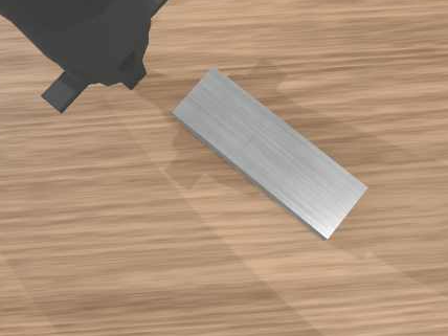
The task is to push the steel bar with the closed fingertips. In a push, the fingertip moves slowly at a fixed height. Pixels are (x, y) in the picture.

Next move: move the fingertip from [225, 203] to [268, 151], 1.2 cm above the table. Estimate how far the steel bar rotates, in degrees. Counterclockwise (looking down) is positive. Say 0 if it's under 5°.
0
